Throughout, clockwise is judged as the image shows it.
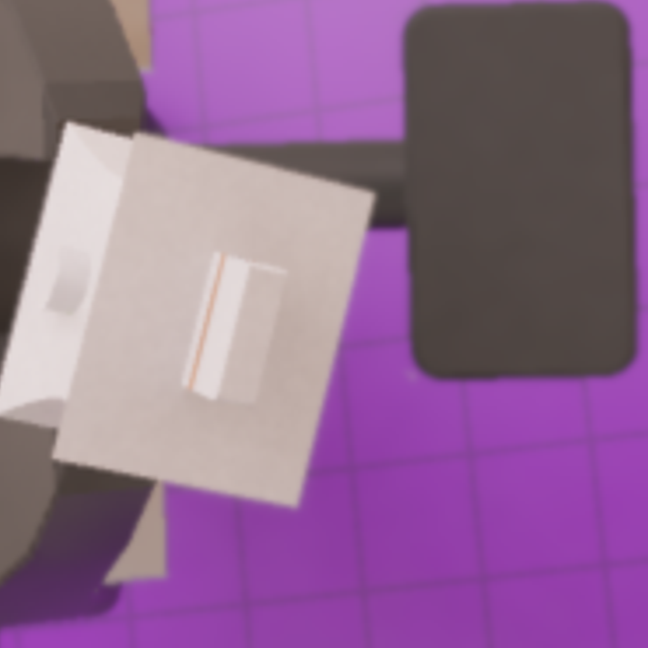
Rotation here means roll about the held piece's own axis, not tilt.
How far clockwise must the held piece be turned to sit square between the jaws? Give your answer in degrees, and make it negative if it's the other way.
-16
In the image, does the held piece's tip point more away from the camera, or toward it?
toward
